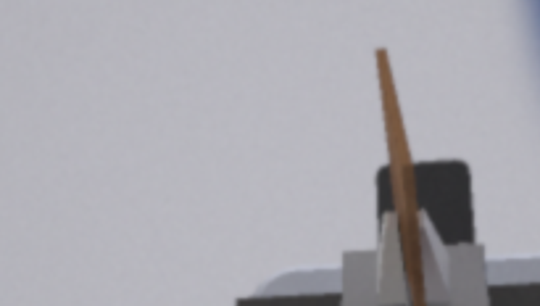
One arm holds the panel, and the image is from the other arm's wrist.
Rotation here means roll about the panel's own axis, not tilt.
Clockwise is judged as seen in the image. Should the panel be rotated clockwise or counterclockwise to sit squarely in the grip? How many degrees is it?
clockwise, 9°
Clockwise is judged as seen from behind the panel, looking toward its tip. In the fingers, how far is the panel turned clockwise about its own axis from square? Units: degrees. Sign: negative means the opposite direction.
9
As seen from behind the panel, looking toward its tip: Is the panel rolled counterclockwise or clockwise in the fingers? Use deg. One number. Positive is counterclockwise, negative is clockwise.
-9
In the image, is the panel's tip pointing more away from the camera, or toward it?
toward
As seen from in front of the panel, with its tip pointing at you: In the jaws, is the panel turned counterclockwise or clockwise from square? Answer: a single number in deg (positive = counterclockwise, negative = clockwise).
9
